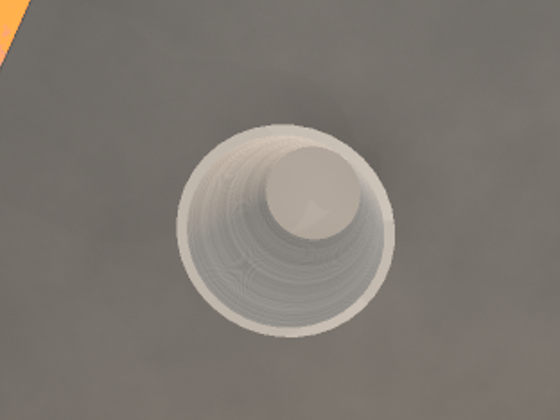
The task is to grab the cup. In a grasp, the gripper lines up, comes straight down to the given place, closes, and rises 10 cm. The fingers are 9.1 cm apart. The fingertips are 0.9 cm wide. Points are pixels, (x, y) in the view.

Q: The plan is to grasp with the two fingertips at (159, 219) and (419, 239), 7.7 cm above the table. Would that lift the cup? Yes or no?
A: Yes
